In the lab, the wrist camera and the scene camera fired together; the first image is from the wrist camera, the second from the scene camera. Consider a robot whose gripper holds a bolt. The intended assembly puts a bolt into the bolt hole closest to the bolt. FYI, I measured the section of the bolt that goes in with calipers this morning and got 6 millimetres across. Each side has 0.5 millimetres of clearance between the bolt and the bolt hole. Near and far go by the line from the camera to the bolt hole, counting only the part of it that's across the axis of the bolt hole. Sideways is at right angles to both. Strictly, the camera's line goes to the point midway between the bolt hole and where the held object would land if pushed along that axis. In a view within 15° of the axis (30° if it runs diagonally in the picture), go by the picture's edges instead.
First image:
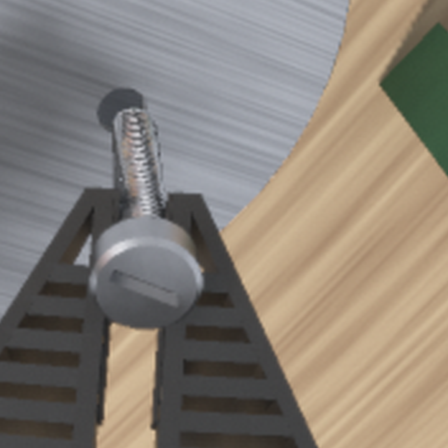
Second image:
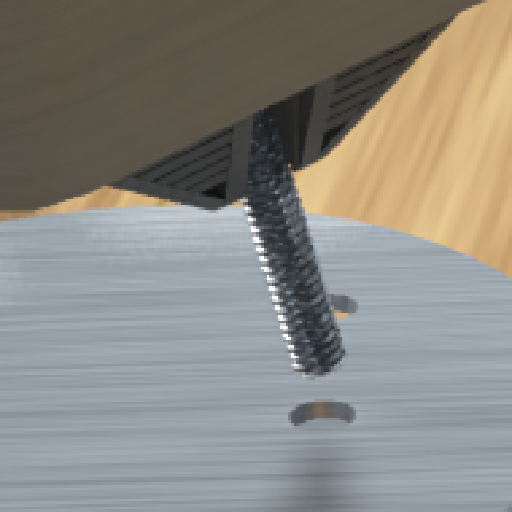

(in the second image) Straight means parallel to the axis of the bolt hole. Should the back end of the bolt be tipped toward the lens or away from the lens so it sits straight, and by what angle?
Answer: Away from the lens, 3°
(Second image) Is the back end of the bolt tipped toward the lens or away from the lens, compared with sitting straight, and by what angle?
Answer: Toward the lens, 3°
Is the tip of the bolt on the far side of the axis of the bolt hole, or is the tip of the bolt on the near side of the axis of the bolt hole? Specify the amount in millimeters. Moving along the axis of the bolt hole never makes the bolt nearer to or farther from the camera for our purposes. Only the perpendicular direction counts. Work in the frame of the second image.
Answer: Far side, 0.3 mm
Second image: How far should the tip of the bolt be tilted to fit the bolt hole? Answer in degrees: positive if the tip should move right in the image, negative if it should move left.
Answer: -12°
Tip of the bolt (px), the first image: (134, 127)
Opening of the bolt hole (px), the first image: (122, 111)
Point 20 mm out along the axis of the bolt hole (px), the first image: (161, 179)
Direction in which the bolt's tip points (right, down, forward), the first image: [0.03, -0.33, 0.94]
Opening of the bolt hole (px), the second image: (322, 415)
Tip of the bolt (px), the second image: (320, 363)
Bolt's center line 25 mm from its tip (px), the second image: (255, 151)
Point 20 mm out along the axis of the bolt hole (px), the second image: (313, 238)
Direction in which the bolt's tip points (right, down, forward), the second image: [0.25, 0.89, 0.37]
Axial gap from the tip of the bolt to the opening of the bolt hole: 5.8 mm
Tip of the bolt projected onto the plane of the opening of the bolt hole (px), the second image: (323, 414)
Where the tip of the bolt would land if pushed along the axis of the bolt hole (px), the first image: (123, 109)
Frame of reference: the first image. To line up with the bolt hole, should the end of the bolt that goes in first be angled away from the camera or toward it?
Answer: toward
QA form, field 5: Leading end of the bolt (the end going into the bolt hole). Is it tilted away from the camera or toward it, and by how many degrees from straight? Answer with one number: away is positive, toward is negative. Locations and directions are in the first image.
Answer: 7°
